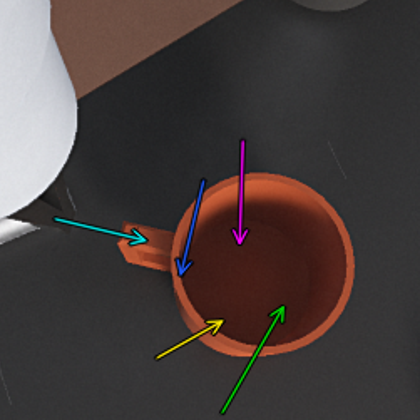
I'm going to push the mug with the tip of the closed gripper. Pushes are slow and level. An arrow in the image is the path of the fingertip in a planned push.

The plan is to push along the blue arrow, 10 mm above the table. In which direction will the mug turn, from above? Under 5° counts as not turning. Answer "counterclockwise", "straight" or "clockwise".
counterclockwise
